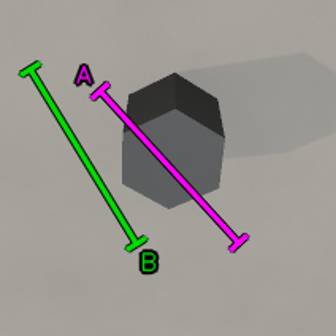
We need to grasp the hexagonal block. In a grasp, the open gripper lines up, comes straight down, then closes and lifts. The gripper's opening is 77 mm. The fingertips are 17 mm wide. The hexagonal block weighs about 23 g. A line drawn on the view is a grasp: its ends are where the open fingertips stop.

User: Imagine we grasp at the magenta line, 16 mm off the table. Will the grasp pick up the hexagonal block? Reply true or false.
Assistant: true
